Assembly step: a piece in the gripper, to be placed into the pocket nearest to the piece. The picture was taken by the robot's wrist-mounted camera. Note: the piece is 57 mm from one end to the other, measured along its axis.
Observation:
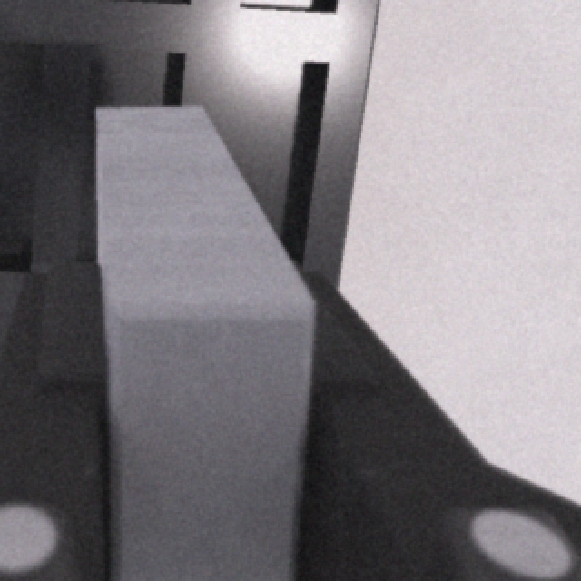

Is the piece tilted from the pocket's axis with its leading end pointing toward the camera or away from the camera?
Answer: Toward
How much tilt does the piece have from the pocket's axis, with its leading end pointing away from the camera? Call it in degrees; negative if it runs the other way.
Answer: -4
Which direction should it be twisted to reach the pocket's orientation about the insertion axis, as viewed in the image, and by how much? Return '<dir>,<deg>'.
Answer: clockwise,5
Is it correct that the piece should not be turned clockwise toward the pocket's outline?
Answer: No
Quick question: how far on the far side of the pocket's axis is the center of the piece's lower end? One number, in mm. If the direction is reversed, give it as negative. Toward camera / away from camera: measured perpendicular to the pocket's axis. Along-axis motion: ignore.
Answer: +0.9
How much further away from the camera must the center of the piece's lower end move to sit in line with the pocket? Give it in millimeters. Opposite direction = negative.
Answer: -0.9
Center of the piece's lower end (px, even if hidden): x=147, y=248
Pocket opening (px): x=129, y=168
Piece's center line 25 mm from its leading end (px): x=164, y=340
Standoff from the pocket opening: 42.0 mm
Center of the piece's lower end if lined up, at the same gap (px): x=147, y=243
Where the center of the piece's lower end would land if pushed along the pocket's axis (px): x=129, y=172
